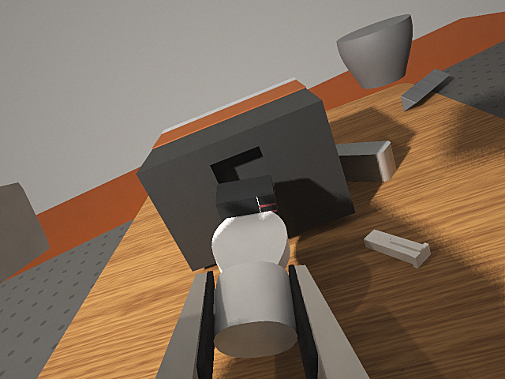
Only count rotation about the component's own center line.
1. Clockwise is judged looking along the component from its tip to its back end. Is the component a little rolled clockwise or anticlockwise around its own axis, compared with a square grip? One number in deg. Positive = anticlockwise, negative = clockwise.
-8.8
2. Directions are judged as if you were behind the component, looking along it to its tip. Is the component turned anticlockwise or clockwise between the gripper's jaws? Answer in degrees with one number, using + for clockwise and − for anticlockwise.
-8.8
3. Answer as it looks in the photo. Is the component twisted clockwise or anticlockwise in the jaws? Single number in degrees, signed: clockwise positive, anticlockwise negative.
-8.8
